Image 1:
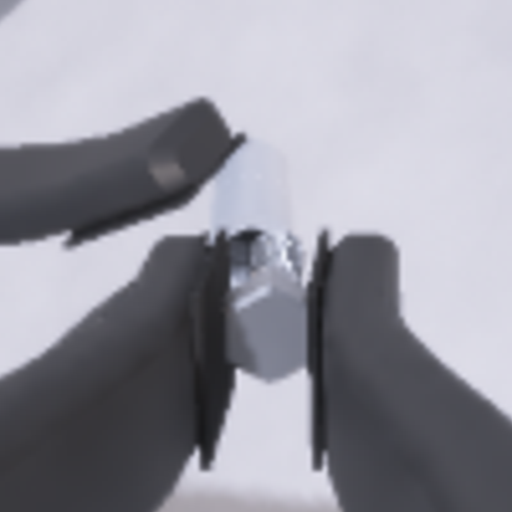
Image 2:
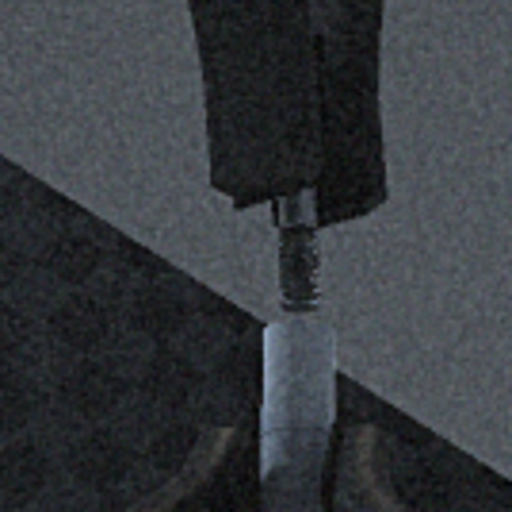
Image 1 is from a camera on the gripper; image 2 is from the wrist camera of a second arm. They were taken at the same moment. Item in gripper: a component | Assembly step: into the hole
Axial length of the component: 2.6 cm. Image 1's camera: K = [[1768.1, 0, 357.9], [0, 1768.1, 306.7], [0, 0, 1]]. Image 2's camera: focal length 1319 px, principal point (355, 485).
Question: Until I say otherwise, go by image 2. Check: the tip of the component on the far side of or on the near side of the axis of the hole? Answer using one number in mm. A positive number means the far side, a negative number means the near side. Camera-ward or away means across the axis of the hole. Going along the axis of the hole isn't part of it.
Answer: 3
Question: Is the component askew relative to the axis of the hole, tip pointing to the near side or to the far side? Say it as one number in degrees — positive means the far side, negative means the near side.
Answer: 1.7
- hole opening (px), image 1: (252, 256)
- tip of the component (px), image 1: (277, 253)
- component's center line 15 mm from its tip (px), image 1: (273, 299)
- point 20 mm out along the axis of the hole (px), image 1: (252, 320)
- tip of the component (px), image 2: (300, 307)
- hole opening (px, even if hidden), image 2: (299, 331)
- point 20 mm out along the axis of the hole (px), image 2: (301, 200)
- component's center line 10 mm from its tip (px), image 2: (298, 242)
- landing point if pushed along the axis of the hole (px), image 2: (300, 339)
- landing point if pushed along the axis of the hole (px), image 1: (277, 239)
